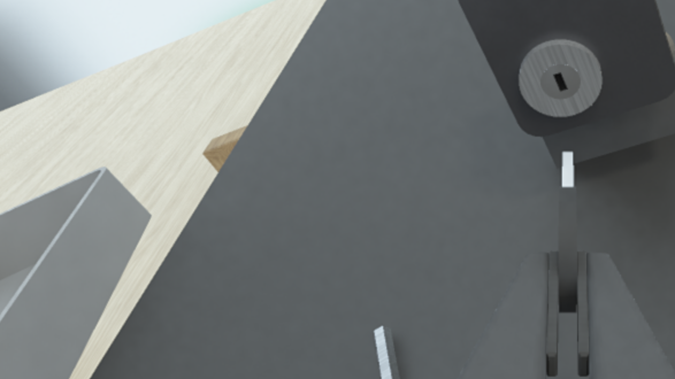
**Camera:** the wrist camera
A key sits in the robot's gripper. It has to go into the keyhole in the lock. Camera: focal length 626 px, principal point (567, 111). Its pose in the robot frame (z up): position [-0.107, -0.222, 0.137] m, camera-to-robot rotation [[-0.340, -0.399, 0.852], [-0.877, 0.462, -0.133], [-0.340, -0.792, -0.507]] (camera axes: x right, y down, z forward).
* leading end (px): (567, 155)
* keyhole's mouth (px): (560, 81)
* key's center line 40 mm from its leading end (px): (567, 283)
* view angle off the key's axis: 36°
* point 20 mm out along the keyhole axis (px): (560, 118)
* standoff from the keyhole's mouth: 42 mm
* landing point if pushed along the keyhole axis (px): (565, 70)
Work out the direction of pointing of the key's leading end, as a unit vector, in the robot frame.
[0.93, -0.36, -0.01]
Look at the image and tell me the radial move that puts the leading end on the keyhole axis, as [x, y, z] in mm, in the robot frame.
[0.9, 2.6, -3.2]
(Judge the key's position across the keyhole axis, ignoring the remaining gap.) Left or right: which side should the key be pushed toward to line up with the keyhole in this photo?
left
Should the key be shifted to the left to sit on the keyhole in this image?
Yes
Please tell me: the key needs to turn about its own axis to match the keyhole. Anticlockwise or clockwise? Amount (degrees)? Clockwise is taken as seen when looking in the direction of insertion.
anticlockwise, 20°
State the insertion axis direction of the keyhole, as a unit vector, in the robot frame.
[0.94, -0.35, 0.00]
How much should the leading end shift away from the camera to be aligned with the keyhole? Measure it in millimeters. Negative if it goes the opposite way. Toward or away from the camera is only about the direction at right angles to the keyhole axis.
4
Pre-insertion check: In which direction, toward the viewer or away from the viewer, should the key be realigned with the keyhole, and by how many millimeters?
Away from the viewer, 4 mm
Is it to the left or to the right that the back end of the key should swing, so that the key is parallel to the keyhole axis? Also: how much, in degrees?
right, 1°
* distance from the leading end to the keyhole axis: 4 mm
